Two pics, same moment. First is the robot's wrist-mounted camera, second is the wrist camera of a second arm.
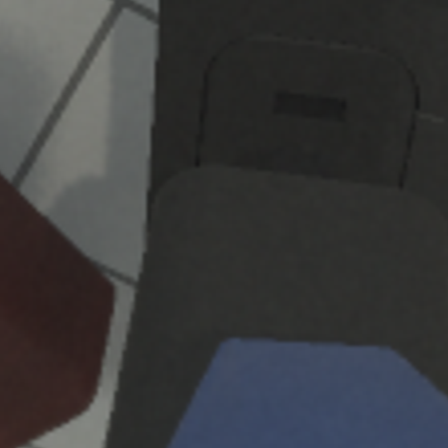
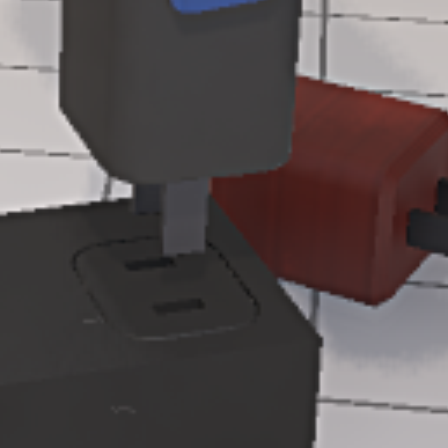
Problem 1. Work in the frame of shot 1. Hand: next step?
It's lined up and straight, so push it straight in.
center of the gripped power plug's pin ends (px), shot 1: (297, 203)
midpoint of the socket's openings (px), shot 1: (302, 155)
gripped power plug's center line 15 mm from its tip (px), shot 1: (289, 294)
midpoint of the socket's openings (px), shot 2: (163, 284)
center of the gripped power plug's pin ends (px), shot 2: (166, 232)
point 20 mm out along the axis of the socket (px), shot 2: (168, 163)
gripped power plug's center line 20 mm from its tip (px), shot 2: (173, 108)
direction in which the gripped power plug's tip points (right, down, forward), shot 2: [-0.01, 0.92, 0.39]
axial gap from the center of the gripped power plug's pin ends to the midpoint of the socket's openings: 8.5 mm
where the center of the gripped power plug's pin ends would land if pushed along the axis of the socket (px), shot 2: (164, 283)
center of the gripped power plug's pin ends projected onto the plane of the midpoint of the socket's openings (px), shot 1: (299, 158)
